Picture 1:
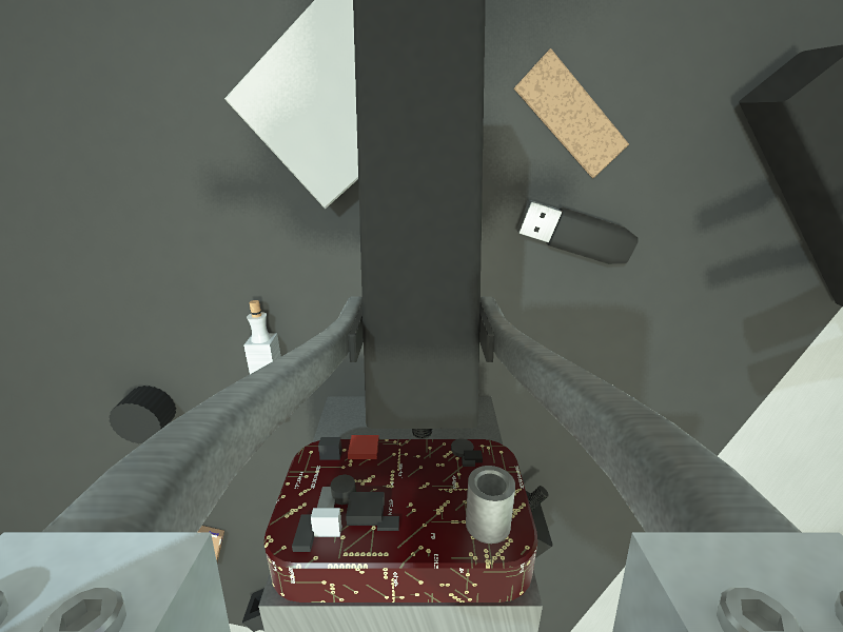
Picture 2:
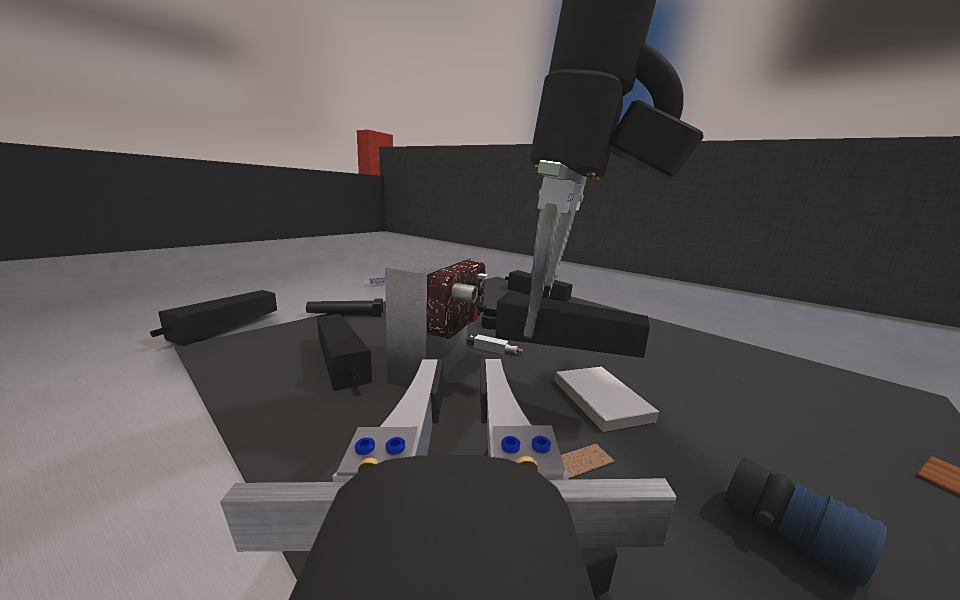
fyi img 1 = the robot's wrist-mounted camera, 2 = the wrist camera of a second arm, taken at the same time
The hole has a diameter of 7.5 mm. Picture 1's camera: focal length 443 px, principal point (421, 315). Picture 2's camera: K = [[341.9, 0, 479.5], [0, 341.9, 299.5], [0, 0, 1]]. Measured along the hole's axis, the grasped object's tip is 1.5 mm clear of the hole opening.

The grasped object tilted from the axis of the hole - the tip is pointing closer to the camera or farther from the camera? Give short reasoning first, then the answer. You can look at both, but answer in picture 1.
If it were straight, the grasped object would be seen about 50° from end-on
It's seen about 48° from end-on
Its rear end leans 50 - 48 = 2° closer to the camera, so its tip points farther from the camera
Answer: Farther
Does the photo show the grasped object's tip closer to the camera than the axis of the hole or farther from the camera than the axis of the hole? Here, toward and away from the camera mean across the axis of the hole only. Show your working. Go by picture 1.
Picture 1: tip at (422, 432), hole at (491, 482)
Picture 2: tip at (484, 311), hole at (474, 294)
Let g be the gap along the axis, d the offset away from picture 1's camera, and s the offset to the right in picture 1
s ≈ -19.3 mm
In picture 1 it looks 10.6 mm out along the axis: 0.71 g + 0.7 d + 0.08 s = 10.6
In picture 2 it looks 11.2 mm across the axis (down is positive): 0.98 d + 0.22 s = 11.2
Solving: g = 1.6 mm, d = 15.8 mm
Answer: Farther
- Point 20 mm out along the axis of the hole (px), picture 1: (497, 419)
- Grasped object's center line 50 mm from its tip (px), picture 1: (421, 271)
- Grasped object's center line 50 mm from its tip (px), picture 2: (552, 322)
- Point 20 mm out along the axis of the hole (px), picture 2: (502, 299)
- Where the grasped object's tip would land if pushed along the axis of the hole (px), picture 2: (482, 311)
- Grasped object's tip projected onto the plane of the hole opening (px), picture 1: (422, 436)
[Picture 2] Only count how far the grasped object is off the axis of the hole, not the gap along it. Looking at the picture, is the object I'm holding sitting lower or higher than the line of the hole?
lower
